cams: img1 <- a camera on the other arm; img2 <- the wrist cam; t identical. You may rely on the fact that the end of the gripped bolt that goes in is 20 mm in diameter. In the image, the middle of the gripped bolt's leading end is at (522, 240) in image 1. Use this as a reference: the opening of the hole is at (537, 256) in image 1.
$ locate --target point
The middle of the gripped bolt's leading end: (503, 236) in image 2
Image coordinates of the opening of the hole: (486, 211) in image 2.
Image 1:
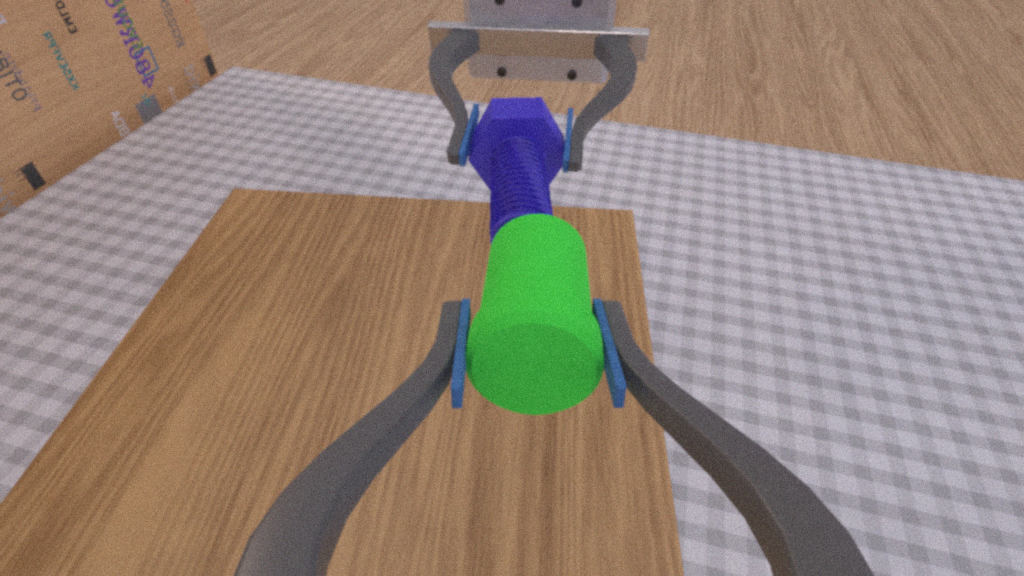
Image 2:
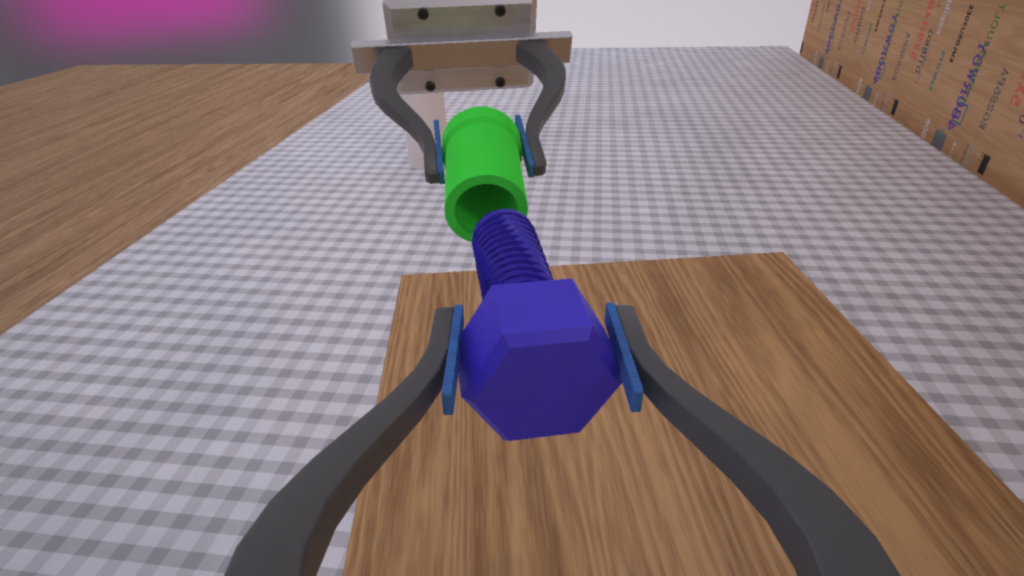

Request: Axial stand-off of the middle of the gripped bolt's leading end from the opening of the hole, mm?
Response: 11 mm
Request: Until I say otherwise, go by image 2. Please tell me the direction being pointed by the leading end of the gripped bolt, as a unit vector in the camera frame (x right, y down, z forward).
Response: [-0.15, -0.57, 0.81]
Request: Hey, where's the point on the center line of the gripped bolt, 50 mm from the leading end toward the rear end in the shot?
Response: (532, 341)
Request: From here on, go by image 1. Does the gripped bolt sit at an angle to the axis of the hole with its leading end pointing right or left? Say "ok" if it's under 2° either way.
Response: Right
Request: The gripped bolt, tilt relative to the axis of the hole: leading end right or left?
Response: Right
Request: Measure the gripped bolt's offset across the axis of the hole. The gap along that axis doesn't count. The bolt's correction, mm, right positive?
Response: 5 mm
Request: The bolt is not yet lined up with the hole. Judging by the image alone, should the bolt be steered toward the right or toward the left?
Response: Toward the right
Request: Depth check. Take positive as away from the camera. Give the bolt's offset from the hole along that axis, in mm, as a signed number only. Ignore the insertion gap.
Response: +2
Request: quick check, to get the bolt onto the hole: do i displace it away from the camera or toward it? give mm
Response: toward the camera, 2 mm
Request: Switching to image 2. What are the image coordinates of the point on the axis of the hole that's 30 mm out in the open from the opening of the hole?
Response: (490, 272)
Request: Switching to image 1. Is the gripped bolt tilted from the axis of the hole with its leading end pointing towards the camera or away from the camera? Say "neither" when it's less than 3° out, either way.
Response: Away
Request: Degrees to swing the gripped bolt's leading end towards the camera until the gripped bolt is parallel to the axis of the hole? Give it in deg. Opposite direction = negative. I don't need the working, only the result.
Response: 7
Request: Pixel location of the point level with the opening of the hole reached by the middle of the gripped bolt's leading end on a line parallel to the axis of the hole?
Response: (521, 261)
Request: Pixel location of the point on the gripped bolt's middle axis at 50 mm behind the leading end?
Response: (518, 156)
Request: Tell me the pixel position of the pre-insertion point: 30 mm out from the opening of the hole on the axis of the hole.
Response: (539, 207)
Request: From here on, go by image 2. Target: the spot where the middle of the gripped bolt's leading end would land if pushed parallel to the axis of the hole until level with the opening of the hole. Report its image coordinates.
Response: (500, 215)
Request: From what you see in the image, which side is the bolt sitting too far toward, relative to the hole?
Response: The right
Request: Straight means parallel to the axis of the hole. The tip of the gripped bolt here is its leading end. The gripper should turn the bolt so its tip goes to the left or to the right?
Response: So the tip goes to the right.
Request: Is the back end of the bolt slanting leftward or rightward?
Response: It slants rightward.
